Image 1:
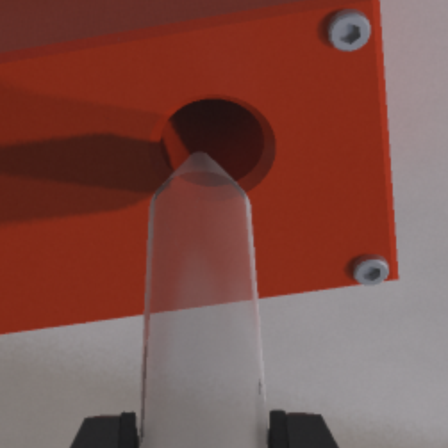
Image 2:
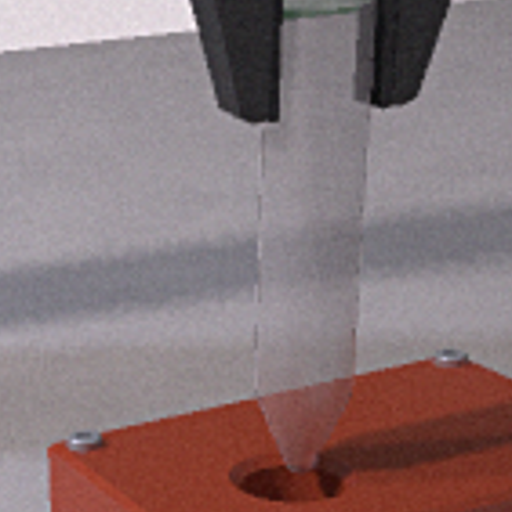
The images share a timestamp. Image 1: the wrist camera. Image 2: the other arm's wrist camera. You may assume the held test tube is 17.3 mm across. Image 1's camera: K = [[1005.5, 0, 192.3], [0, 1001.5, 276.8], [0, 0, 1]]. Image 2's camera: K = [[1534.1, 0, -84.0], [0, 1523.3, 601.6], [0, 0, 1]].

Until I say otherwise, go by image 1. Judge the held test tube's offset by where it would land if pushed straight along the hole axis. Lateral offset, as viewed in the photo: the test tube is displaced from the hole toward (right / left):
Left
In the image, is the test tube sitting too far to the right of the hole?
No
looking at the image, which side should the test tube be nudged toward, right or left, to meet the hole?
right
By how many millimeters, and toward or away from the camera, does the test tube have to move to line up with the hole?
2 mm toward the camera.
